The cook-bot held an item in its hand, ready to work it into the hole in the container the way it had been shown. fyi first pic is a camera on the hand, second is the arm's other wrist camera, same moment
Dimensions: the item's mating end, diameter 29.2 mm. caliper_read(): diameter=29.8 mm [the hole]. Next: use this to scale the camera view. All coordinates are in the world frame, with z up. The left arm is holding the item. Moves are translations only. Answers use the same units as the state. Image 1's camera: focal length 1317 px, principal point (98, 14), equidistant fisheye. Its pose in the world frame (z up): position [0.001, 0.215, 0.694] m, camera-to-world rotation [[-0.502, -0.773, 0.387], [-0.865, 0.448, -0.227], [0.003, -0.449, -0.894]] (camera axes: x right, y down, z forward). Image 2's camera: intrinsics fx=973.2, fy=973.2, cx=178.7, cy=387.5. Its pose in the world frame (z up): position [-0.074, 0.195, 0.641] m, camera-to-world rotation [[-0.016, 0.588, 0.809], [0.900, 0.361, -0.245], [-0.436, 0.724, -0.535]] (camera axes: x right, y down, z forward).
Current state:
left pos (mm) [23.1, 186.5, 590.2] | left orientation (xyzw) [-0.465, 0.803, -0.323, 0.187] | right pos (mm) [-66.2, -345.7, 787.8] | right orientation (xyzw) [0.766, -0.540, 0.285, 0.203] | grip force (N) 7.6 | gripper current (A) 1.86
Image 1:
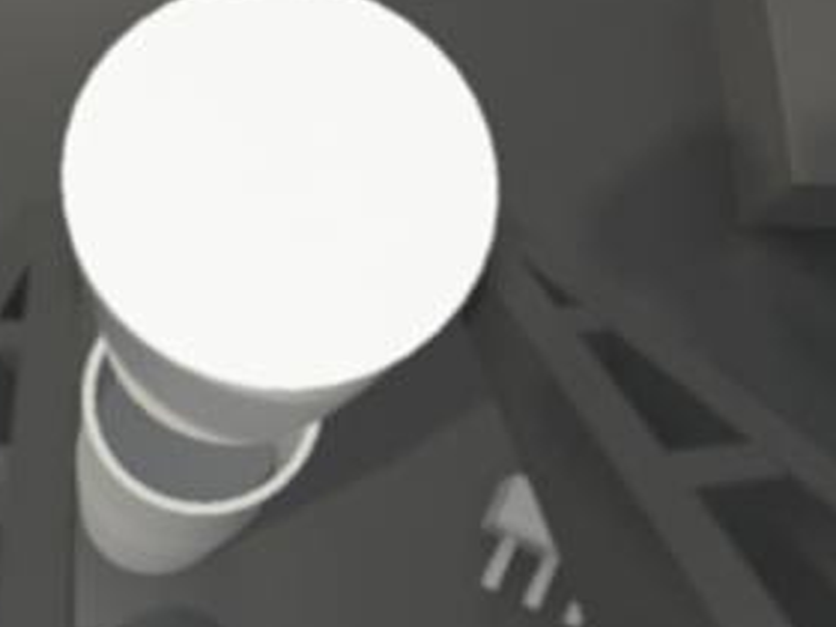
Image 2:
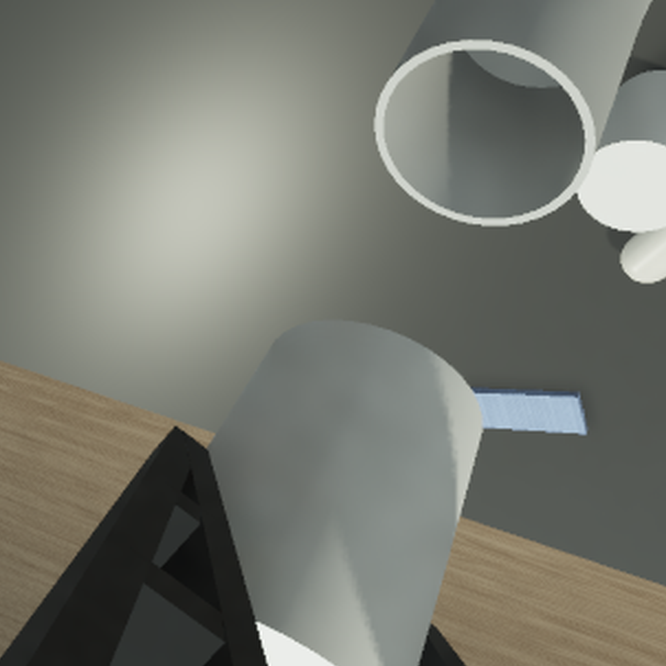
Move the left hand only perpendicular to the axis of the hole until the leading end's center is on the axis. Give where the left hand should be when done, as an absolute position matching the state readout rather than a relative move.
[23.5, 185.4, 590.2]
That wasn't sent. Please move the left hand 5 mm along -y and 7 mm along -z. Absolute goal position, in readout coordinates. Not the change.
[23.1, 181.5, 583.2]
